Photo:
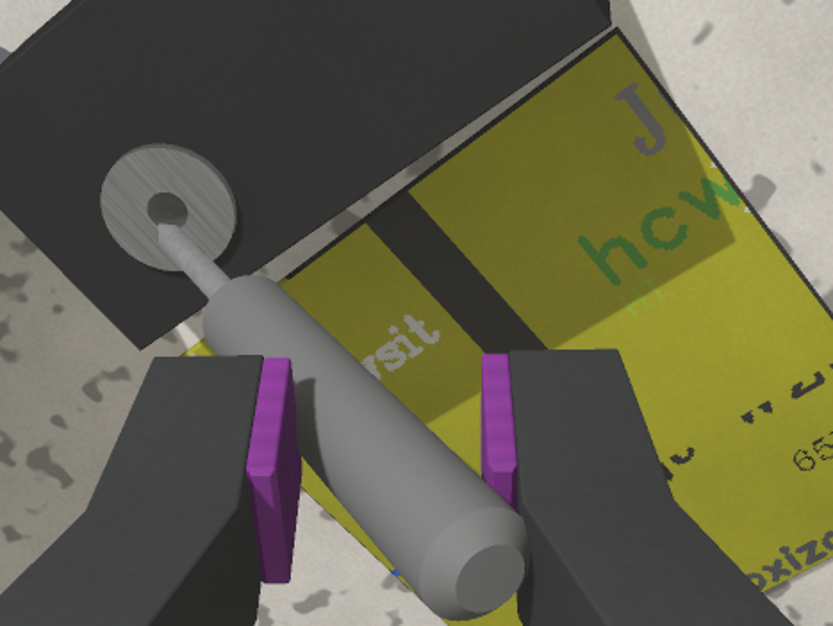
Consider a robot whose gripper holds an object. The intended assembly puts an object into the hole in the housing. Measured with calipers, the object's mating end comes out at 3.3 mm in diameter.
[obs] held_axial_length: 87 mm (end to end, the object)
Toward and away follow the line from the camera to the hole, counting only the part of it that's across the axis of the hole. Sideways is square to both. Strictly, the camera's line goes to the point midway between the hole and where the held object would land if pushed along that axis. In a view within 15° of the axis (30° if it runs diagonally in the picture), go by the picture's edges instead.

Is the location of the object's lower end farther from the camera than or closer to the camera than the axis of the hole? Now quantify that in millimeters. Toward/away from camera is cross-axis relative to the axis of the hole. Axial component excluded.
3.6 mm closer

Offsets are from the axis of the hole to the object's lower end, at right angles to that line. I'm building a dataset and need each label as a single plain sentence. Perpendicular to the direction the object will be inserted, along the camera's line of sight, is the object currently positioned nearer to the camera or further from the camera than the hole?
It is positioned nearer to the camera.

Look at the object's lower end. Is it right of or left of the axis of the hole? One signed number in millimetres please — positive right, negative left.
0.1

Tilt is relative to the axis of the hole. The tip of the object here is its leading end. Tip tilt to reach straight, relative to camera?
23° toward the camera.

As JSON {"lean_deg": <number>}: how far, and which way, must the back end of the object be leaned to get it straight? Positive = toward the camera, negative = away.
{"lean_deg": -23}

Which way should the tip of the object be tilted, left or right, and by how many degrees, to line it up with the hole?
Right, 22 degrees

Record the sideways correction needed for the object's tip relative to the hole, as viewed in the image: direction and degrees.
Right, 22°
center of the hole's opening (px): (167, 211)
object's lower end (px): (160, 225)
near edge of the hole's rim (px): (176, 195)
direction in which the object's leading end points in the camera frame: [-0.46, -0.42, 0.78]
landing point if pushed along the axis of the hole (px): (180, 191)
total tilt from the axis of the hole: 32°
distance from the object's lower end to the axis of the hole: 3.6 mm
